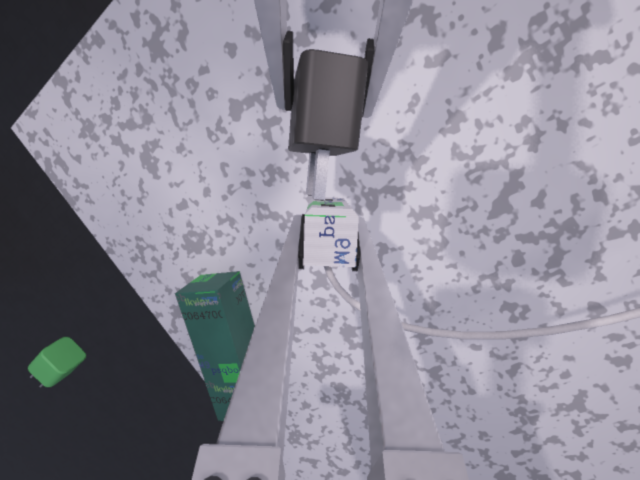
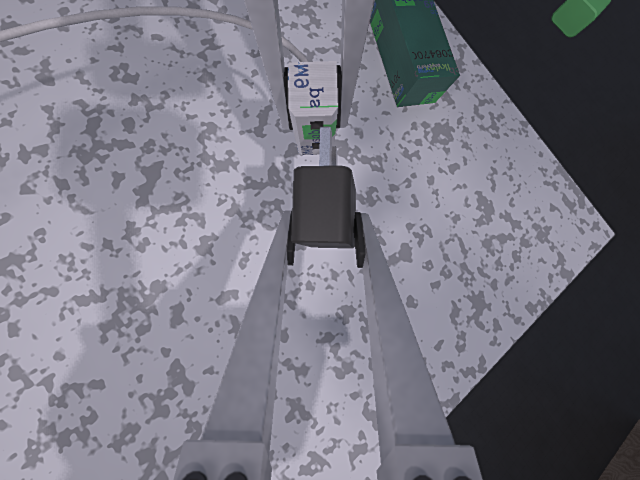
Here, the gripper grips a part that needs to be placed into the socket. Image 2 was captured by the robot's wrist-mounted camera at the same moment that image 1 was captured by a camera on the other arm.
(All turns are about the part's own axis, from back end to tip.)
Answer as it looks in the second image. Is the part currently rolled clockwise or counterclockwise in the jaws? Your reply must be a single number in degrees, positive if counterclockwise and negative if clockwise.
10
